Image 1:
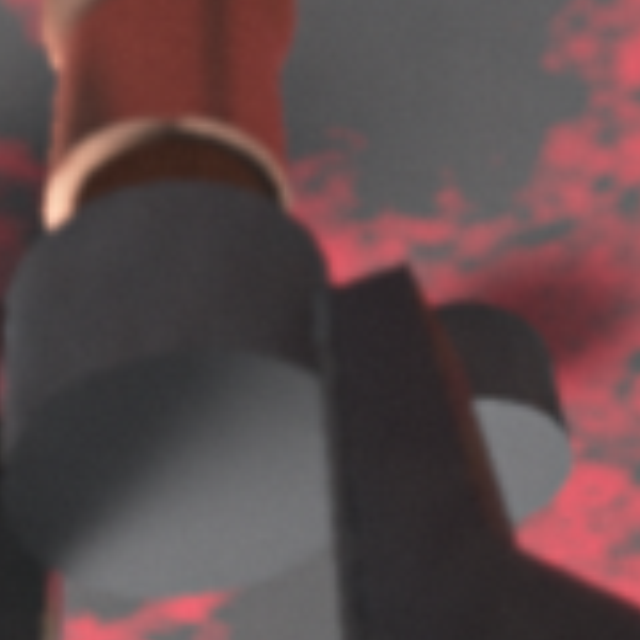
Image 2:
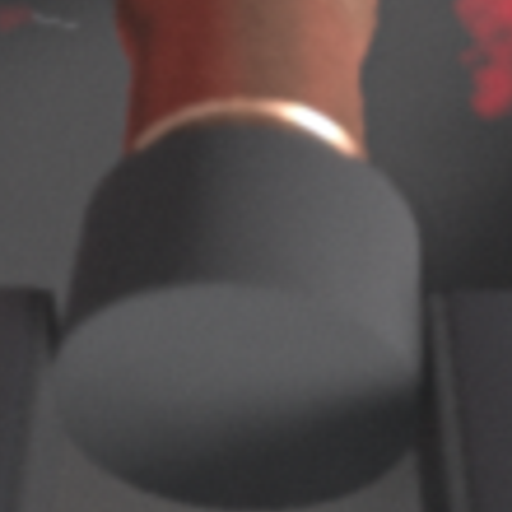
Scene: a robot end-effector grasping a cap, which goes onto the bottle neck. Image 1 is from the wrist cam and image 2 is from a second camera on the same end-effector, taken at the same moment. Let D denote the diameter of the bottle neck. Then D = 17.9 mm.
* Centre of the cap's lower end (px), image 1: [171, 301]
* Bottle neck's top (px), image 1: [168, 214]
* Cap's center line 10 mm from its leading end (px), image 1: [181, 427]
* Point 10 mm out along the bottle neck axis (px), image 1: [168, 330]
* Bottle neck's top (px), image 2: [243, 198]
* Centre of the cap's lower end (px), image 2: [249, 247]
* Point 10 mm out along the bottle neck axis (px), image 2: [242, 303]
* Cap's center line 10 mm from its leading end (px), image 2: [238, 361]
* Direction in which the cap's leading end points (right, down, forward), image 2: [0.08, -0.72, 0.69]
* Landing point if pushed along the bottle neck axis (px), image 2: [249, 182]
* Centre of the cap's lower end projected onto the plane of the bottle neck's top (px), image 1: [172, 230]
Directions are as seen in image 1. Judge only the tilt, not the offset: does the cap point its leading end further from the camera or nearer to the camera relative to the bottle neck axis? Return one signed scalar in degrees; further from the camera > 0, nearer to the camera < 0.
1.3
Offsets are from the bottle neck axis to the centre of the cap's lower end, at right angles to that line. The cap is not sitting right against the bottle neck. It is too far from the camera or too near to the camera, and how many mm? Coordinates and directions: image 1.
Too far from the camera, by 1.6 mm.
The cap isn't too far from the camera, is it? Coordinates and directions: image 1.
Yes, it is.
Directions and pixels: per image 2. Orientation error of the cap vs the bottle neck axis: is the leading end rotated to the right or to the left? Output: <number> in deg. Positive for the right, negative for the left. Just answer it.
3.8
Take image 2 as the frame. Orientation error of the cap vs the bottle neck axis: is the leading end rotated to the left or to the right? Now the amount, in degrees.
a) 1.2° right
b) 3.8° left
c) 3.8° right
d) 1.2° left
c
